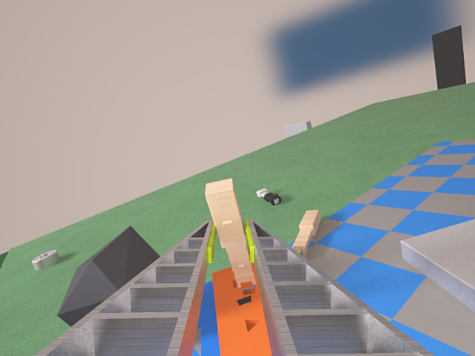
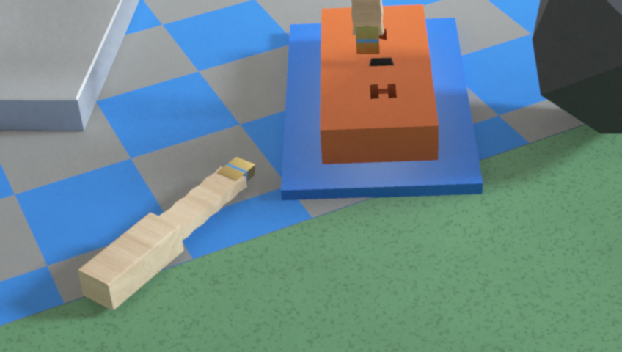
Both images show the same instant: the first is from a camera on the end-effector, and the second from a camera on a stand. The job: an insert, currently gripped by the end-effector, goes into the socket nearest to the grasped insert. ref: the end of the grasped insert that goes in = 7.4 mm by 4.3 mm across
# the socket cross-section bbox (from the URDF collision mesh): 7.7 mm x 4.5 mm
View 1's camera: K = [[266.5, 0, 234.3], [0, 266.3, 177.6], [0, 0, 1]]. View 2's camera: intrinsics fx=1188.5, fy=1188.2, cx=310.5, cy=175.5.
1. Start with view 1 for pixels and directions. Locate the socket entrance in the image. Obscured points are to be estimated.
[244, 300]

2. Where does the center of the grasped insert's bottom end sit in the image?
[249, 290]

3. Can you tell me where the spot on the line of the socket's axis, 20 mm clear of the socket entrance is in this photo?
[234, 267]

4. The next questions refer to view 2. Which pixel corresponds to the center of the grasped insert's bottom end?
[369, 52]

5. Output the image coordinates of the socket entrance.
[381, 61]

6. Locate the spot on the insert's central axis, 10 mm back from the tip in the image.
[367, 22]

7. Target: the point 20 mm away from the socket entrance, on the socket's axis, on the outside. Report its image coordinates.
[380, 7]

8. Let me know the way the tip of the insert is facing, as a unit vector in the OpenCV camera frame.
[0.06, 0.93, 0.37]

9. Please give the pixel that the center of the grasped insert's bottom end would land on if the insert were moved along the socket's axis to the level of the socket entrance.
[369, 63]

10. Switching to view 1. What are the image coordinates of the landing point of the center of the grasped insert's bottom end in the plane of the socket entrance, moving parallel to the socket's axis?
[251, 297]

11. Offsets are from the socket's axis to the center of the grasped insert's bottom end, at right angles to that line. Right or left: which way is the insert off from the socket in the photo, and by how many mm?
Right, 3.9 mm

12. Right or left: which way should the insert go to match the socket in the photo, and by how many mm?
Left, 3.9 mm

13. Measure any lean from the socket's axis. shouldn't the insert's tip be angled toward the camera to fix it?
yes

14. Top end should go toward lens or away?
away

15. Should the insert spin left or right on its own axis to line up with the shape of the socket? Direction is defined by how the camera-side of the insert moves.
Right

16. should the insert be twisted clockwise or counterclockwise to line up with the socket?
counterclockwise

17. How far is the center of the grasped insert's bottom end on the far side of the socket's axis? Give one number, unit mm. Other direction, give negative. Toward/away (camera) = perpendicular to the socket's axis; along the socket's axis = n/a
0.7

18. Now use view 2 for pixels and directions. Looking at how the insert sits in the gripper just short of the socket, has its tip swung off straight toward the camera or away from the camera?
Its tip has swung 15° toward the camera.

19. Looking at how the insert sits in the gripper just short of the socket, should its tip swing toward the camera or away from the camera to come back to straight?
Its tip should swing 15° away from the camera.
